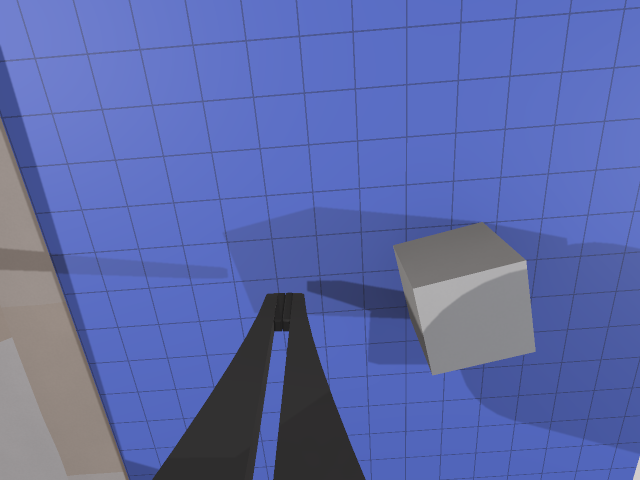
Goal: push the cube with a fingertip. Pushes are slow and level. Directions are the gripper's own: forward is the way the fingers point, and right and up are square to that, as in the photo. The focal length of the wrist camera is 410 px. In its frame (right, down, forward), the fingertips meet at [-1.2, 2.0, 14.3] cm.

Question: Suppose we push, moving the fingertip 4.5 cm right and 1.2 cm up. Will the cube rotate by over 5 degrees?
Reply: Yes
